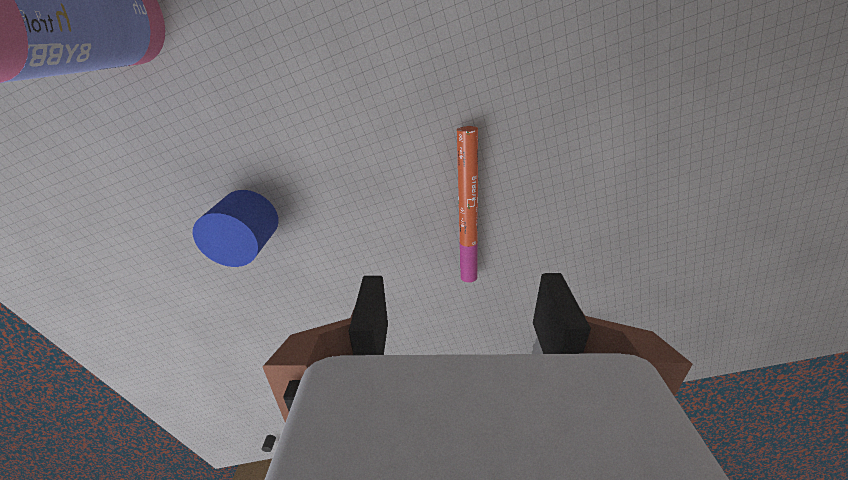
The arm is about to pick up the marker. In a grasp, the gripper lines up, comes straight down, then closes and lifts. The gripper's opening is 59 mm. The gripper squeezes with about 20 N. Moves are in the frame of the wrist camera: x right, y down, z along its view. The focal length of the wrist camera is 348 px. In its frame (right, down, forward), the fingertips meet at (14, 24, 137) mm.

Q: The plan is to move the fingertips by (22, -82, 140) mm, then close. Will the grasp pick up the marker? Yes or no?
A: Yes

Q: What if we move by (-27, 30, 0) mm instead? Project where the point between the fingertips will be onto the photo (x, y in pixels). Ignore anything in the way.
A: (392, 376)

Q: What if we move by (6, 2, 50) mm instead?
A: (462, 287)

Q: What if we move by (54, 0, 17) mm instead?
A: (578, 293)

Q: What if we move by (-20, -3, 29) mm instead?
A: (412, 284)

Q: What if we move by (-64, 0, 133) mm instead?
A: (359, 270)

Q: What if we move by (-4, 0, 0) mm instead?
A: (449, 300)

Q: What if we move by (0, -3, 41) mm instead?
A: (452, 281)

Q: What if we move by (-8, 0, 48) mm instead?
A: (436, 284)
